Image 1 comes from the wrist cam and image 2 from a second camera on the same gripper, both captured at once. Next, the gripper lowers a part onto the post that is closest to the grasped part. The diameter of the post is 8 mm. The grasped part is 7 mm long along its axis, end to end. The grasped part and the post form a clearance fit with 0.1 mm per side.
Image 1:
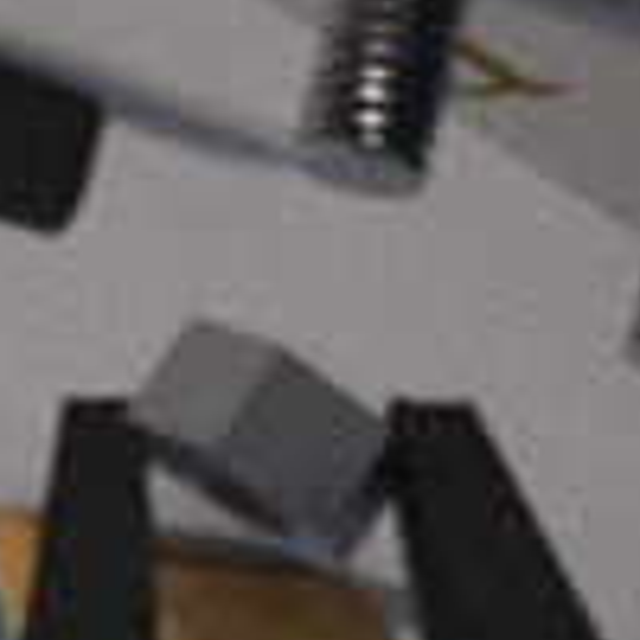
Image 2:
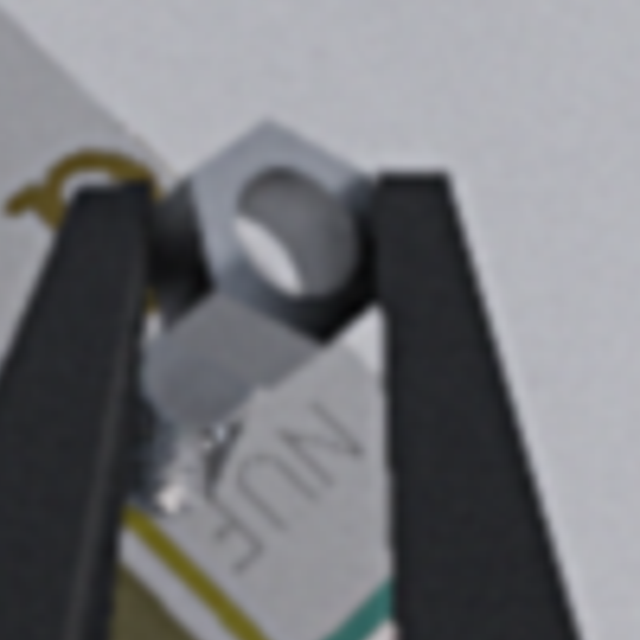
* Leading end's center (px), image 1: (301, 393)
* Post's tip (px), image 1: (356, 175)
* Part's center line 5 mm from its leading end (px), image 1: (251, 469)
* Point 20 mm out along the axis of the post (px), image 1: (267, 525)
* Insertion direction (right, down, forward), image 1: [0.26, -0.95, 0.18]
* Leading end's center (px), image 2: (238, 278)
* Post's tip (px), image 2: (201, 371)
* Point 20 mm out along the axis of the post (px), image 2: (263, 214)
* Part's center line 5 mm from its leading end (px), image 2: (280, 243)
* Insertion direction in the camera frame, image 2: [-0.23, 0.58, 0.78]
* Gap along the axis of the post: 12.6 mm
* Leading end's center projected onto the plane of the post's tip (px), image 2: (201, 372)
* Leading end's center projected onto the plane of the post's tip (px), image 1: (356, 175)
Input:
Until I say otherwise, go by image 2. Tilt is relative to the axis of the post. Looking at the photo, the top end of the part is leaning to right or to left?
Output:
right
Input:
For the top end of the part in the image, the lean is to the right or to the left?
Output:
right
